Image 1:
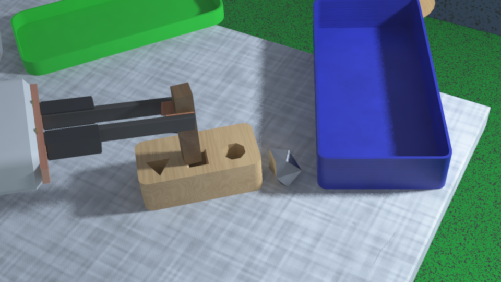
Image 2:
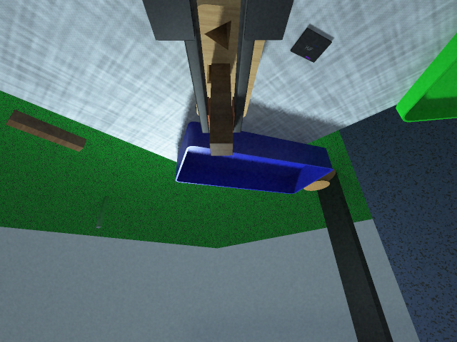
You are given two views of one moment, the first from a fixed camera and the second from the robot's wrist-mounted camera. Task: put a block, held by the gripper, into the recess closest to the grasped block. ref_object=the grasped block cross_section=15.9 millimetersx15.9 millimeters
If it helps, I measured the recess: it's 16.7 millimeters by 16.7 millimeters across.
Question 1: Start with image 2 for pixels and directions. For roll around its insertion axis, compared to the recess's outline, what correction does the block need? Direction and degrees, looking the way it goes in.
Clockwise 5°

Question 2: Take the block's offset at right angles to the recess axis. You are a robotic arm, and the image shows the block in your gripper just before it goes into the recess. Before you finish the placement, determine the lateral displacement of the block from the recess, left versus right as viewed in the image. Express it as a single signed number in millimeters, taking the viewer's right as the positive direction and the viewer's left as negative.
+2.4 mm

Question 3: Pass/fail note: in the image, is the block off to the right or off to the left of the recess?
Off to the right

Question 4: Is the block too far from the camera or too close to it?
Too close to the camera, by 4.0 mm.
